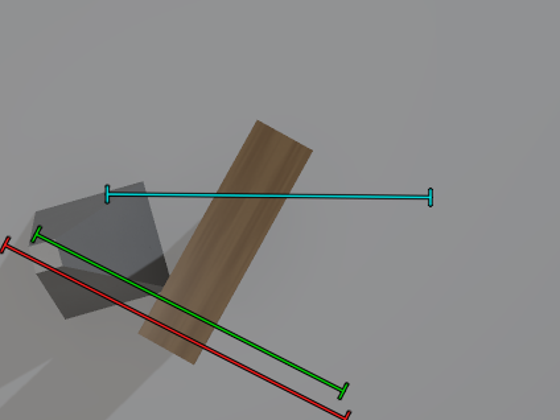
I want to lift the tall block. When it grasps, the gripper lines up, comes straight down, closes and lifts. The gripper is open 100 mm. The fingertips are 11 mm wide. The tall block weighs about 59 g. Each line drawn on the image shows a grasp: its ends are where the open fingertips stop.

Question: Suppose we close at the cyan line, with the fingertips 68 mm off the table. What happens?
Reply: It's held firmly, and lifts cleanly.
